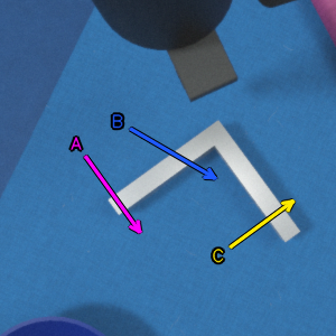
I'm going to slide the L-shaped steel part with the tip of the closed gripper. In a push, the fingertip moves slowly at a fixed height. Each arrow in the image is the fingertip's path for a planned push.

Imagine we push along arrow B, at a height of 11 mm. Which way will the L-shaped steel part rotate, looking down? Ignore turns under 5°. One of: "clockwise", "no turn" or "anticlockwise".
no turn
